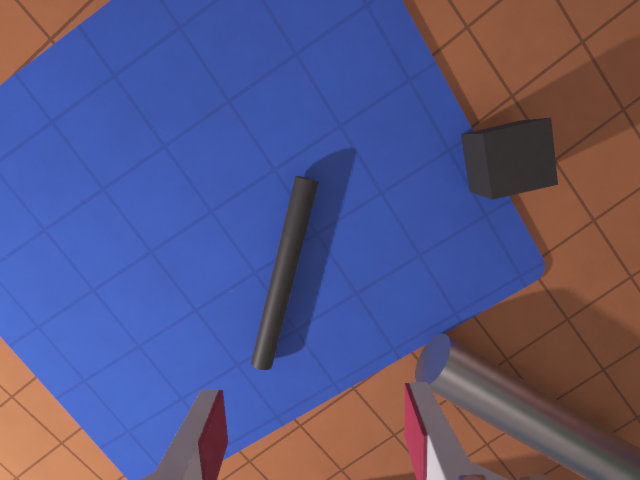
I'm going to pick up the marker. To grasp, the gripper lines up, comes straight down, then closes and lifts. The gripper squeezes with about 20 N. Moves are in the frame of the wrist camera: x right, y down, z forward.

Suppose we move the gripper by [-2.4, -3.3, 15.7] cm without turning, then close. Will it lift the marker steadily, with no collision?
Yes.

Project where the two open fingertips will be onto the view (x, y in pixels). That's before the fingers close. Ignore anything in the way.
[241, 276] and [326, 273]

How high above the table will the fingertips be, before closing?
0.6 cm

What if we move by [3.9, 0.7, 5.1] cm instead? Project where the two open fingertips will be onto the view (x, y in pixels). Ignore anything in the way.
[336, 384] and [467, 379]

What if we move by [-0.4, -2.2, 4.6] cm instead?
[240, 322] and [374, 317]

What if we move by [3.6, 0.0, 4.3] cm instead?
[330, 375] and [467, 370]

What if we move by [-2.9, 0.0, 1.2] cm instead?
[155, 401] and [319, 396]

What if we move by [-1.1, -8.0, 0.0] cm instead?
[193, 179] and [371, 172]

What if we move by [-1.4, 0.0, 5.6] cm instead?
[223, 366] and [351, 362]

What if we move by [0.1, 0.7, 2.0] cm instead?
[239, 412] and [396, 406]
